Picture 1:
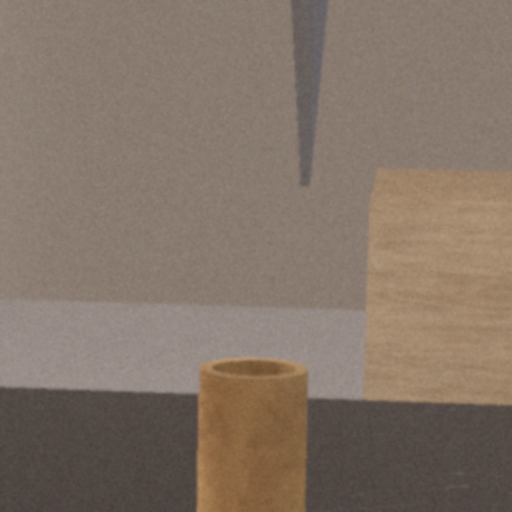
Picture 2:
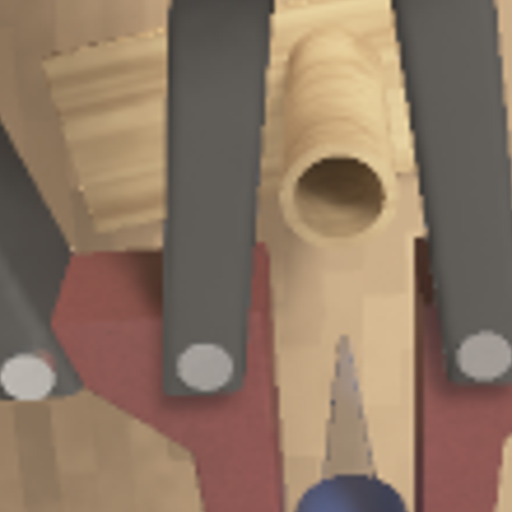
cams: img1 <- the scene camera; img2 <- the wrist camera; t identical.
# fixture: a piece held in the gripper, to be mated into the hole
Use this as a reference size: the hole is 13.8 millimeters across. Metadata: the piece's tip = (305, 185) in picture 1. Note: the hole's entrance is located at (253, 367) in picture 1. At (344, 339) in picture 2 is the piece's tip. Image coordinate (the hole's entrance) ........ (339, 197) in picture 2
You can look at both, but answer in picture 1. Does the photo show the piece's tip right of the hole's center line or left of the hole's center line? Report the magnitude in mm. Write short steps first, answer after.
Tip at (305, 185), hole at (253, 367)
Gap along the axis ≈ 29.9 mm
Pushed straight in, it lands at (300, 370)
Its miss has a component of 46.8 px right
Scale that way ≈ 6.17 px/mm
Offset = 46.8 / 6.17 = 7.6 mm
Answer: Right, 7.6 mm
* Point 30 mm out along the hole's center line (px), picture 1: (257, 183)
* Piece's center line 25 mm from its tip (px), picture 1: (309, 25)
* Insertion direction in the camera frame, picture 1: [-0.01, 0.98, 0.20]
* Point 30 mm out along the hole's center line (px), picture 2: (342, 290)
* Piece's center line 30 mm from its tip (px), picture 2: (349, 466)
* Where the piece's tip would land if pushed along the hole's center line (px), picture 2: (340, 242)
